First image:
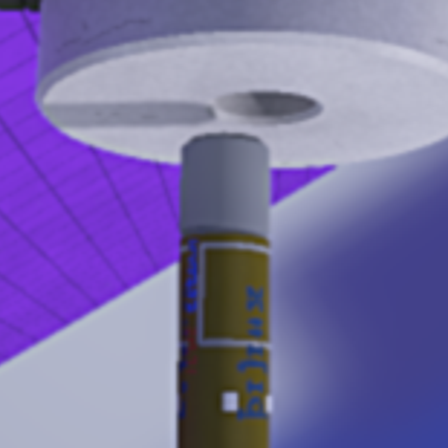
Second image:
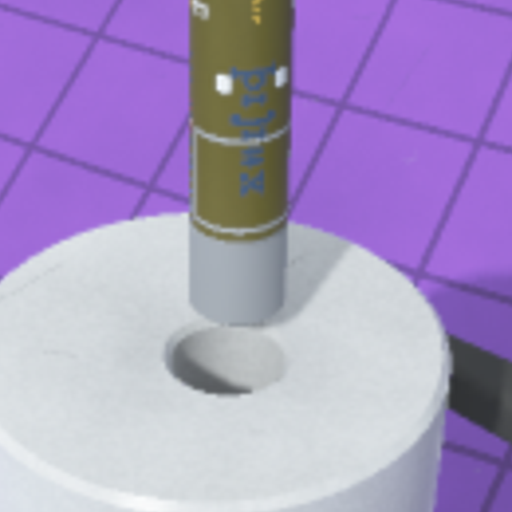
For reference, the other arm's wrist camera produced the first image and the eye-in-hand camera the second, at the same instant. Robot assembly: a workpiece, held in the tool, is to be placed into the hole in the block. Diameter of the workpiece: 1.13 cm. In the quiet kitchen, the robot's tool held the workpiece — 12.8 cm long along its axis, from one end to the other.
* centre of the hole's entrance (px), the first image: [263, 109]
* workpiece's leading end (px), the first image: [225, 142]
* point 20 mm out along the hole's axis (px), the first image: [263, 266]
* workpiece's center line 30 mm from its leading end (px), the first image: [223, 380]
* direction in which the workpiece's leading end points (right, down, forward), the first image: [0.00, -0.96, 0.28]
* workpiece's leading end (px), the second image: [236, 302]
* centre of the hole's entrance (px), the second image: [228, 354]
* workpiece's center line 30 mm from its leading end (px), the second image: [240, 83]
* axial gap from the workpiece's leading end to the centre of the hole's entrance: 3.8 mm
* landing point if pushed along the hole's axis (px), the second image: [236, 327]
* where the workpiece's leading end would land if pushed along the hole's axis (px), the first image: [225, 112]
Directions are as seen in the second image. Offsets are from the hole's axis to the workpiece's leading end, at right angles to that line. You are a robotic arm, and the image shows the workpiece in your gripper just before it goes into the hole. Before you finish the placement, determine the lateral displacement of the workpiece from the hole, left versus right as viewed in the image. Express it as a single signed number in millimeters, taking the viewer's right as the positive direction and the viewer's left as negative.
+0.9 mm
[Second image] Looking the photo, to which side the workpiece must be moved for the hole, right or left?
Left
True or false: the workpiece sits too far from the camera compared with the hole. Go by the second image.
True
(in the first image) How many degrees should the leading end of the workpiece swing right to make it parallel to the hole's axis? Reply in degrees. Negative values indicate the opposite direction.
0
